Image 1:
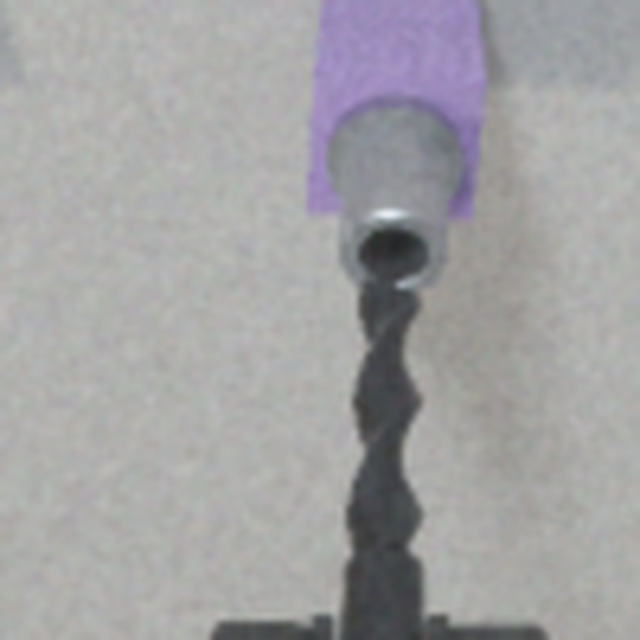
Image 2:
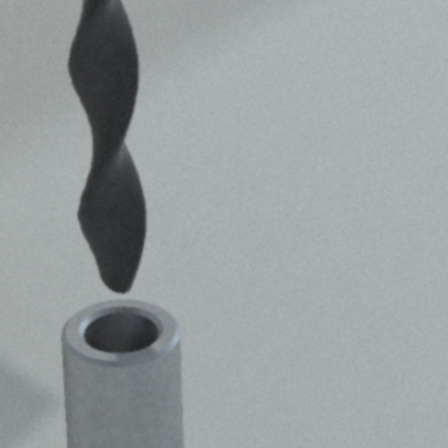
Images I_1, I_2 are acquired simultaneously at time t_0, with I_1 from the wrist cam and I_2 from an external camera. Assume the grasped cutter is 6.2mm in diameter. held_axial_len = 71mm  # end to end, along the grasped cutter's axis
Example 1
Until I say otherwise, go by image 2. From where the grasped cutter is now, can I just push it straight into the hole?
Yes. It's lined up and straight, so slide it straight in.
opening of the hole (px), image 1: (393, 257)
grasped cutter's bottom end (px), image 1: (391, 292)
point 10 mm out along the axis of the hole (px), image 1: (392, 313)
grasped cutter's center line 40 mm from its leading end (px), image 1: (383, 575)
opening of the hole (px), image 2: (120, 329)
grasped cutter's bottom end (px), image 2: (115, 276)
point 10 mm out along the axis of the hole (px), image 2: (117, 238)
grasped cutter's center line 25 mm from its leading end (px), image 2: (101, 36)
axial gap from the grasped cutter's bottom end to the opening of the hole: 6 mm
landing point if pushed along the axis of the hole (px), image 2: (118, 329)
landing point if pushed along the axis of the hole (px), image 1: (392, 259)
